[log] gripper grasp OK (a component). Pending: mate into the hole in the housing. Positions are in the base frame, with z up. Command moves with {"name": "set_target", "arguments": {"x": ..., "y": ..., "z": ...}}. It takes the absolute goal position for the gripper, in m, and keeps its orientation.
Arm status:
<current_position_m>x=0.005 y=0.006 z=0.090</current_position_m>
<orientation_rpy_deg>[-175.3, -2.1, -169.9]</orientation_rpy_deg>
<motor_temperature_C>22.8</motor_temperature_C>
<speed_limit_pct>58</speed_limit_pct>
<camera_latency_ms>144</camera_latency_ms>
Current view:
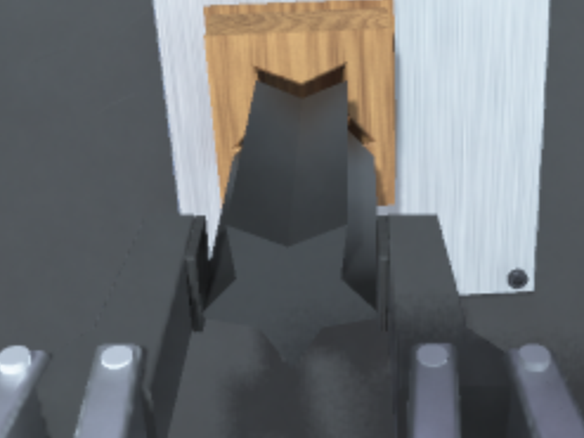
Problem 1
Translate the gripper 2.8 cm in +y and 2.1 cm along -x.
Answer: {"name": "set_target", "arguments": {"x": -0.016, "y": 0.034, "z": 0.090}}

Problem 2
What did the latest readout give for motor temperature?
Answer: 22.8 C
